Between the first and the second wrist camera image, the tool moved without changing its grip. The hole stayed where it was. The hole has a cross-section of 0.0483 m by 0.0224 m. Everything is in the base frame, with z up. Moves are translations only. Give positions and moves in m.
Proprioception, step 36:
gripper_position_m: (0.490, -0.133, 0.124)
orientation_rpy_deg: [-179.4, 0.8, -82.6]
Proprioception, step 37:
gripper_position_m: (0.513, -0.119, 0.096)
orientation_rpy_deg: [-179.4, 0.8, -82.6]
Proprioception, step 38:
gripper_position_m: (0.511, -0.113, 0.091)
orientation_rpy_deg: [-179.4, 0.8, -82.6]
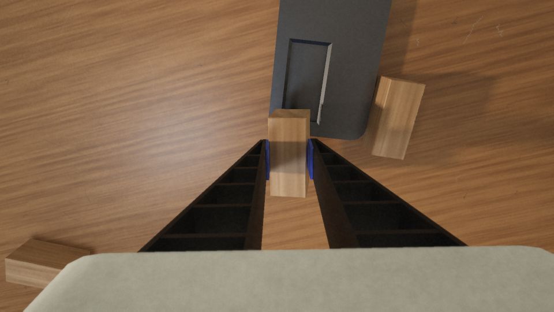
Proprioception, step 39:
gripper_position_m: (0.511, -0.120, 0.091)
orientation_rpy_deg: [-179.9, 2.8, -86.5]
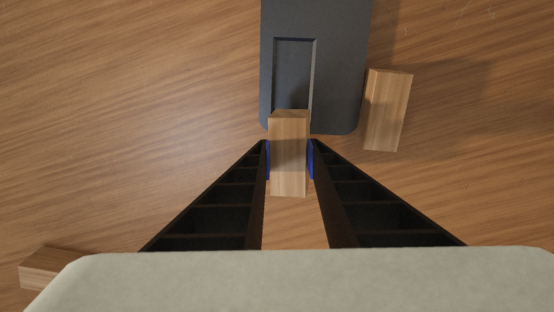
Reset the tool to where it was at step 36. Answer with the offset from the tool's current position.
(-0.021, -0.013, 0.033)

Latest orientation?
[-179.9, 2.8, -86.5]
